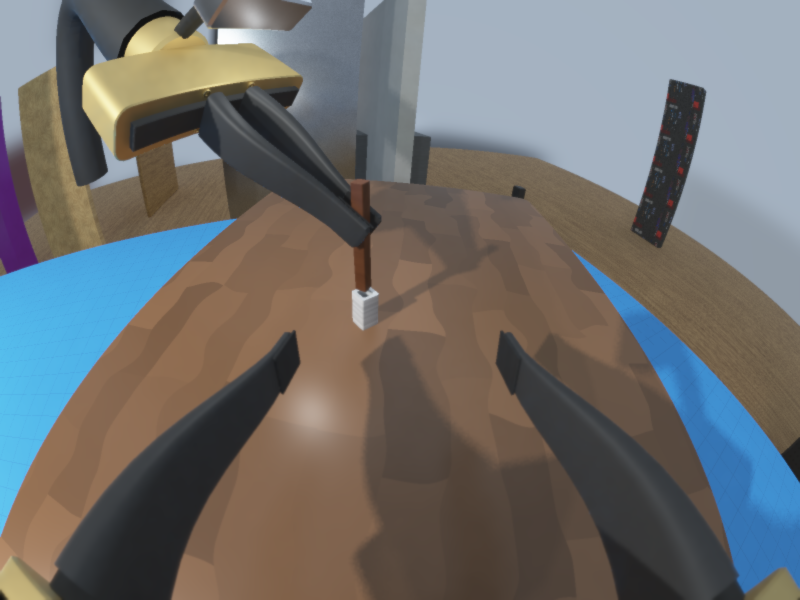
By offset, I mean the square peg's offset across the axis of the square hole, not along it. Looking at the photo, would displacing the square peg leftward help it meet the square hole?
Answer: No
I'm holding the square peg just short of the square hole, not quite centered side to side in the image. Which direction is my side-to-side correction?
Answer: Rightward.
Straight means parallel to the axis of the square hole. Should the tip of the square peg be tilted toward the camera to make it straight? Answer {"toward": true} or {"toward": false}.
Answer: {"toward": true}
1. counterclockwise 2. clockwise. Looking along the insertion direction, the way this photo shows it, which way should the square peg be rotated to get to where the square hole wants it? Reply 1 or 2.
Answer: 2
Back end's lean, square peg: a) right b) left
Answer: b
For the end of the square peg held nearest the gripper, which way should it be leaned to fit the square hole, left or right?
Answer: right
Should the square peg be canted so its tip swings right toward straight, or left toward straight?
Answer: Left
